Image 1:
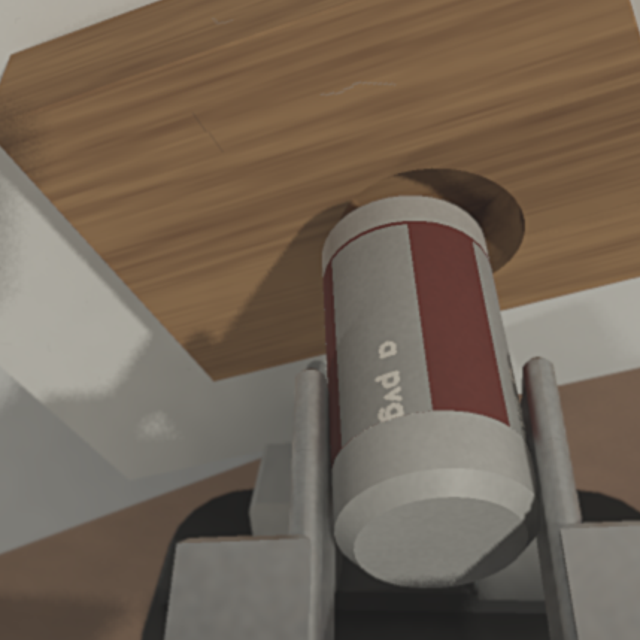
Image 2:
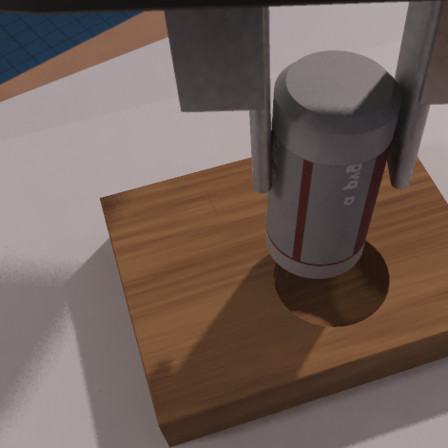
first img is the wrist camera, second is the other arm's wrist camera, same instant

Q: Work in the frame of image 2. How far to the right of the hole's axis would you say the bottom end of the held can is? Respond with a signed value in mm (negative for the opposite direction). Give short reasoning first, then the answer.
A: Leading end at [313, 244], hole at [331, 276]
Gap along the axis ≈ 6.1 mm
Pushed straight in, it lands at [312, 259]
Its miss has a component of 20.6 px left
Scale that way ≈ 4.15 px/mm
Offset = 20.6 / 4.15 = 5.0 mm
Answer: -5.0

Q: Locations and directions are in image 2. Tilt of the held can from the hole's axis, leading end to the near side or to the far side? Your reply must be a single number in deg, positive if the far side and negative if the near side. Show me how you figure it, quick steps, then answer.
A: If it were straight, the held can would be seen about 36° from end-on
It's seen about 40° from end-on
Its back end leans 40 - 36 = 4° to the far side, so its leading end points to the near side
Answer: -4

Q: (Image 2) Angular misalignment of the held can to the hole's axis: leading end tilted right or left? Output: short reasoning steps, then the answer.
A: Leading end at [313, 244]
30 mm back along its center line: [329, 146]
If it were straight, that would be at [321, 152]
The difference has a component of 6.8 px right
At about 5.19 px/mm, that's 6.8 / 5.19 = 1.3 mm
Its back end leans asin(1.3 / 30) = 2° that way, so its leading end points left
Answer: left

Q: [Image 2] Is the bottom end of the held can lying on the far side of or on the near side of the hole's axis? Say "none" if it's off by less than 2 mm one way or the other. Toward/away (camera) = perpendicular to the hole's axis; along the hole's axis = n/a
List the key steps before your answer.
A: Image 2: leading end at [313, 244], hole at [331, 276]
Image 1: leading end at [402, 244], hole at [431, 233]
Let g be the gap along the axis, d the offset away from image 2's camera, and s the offset to the right in image 2
s ≈ -5.0 mm
In image 2 it looks 6.8 mm out along the axis: 0.55 g + 0.83 d + 0.03 s = 6.8
In image 1 it looks 1.3 mm out along the axis: 0.76 g - 0.64 d + 0.11 s = 1.3
Solving: g = 6.1 mm, d = 4.3 mm
Answer: far side
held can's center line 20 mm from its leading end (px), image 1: [417, 360]
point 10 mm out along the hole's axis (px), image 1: [435, 287]
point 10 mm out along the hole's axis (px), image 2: [334, 252]
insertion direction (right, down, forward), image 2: [0.04, 0.50, 0.86]
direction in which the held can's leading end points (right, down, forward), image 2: [-0.02, 0.55, 0.83]
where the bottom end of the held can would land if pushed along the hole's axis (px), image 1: [400, 212]
